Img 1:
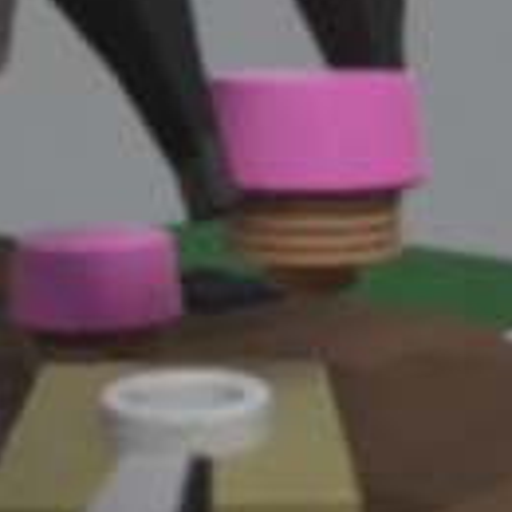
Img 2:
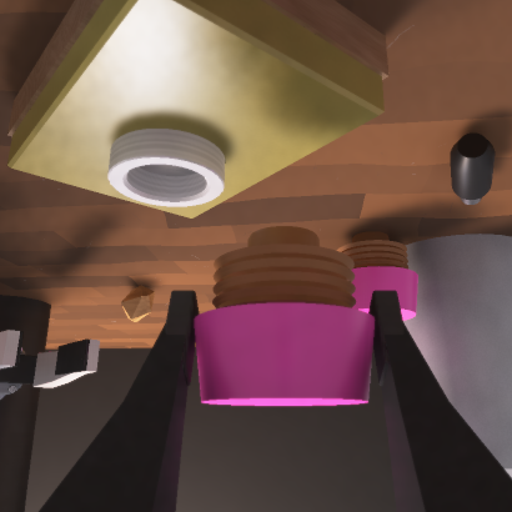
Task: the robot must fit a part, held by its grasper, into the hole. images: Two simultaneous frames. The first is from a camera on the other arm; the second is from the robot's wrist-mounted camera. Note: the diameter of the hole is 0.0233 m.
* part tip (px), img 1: (311, 285)
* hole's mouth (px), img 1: (186, 391)
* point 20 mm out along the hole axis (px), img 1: (185, 292)
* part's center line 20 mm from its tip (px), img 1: (311, 193)
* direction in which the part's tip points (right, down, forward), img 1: [0.00, 0.99, 0.15]
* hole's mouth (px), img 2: (167, 184)
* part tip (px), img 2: (283, 238)
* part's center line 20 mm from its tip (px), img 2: (284, 307)
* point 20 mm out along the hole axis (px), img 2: (162, 249)
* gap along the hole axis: 16.6 mm
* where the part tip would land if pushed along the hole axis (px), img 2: (283, 185)
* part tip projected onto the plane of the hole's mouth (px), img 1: (311, 361)
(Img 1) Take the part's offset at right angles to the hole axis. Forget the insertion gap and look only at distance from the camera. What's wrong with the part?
Too far from the camera.
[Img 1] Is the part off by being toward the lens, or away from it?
Away from the lens, 22.0 mm.
